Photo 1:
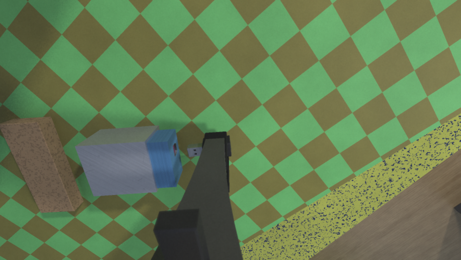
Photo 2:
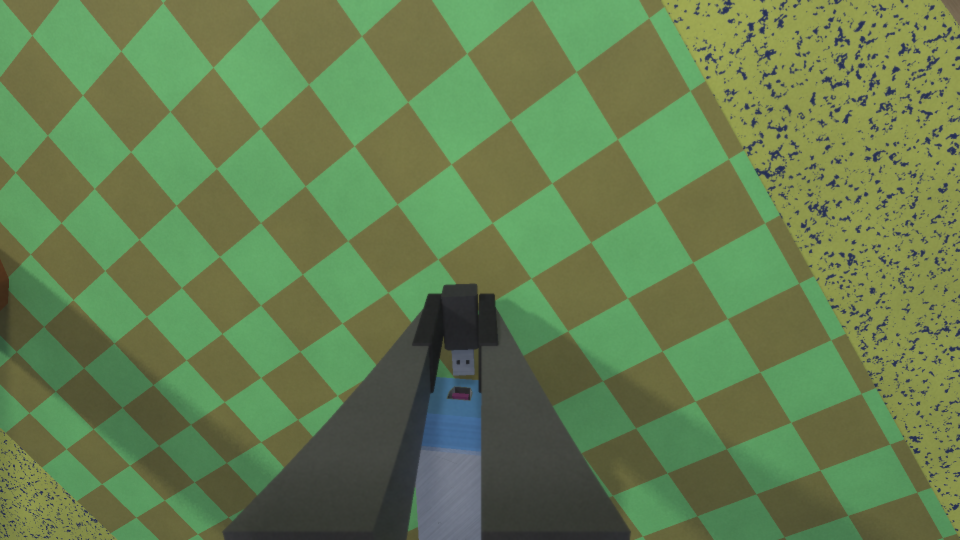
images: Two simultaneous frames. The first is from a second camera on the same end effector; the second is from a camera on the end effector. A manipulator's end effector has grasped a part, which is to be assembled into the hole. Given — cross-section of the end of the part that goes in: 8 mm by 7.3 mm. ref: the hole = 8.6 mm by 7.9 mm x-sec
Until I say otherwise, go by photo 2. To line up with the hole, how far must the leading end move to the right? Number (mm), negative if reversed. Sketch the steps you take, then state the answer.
Leading end at [464, 370], hole at [460, 393]
Gap along the axis ≈ 10.3 mm
Pushed straight in, it lands at [464, 393]
Its miss has a component of 4.1 px to the right
Scale that way ≈ 2.57 px/mm
Offset = 4.1 / 2.57 = 1.6 mm
So: -1.6
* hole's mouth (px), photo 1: [175, 149]
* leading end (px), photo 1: [188, 150]
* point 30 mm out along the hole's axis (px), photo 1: [213, 146]
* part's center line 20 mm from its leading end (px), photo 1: [213, 147]
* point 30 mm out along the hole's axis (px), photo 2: [459, 323]
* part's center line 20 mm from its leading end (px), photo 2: [461, 322]
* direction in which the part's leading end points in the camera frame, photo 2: [0.04, 0.95, 0.31]
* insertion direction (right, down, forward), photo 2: [0.00, 0.95, 0.31]
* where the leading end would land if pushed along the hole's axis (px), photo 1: [175, 150]
